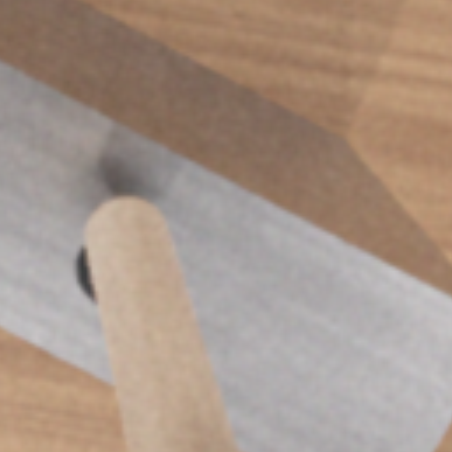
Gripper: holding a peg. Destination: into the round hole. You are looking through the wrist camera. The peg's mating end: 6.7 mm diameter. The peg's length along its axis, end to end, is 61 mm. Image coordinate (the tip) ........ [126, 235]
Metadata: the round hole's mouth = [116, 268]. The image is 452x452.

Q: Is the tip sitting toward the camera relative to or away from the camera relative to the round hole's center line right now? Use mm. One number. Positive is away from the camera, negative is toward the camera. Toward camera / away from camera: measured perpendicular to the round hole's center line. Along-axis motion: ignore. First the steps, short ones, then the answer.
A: Tip at [126, 235], round hole at [116, 268]
Gap along the axis ≈ 4.8 mm
Pushed straight in, it lands at [119, 214]
Its miss has a component of 51.5 px toward the camera
Scale that way ≈ 11.71 px/mm
Offset = 51.5 / 11.71 = 4.4 mm
=> -4.4
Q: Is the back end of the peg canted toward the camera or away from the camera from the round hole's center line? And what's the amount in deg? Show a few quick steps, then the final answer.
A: If it were straight, the peg would be seen about 22° from end-on
It's seen about 29° from end-on
Its back end leans 29 - 22 = 7° away from the camera, so its tip points toward the camera
=> 7° away
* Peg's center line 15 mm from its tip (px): [154, 341]
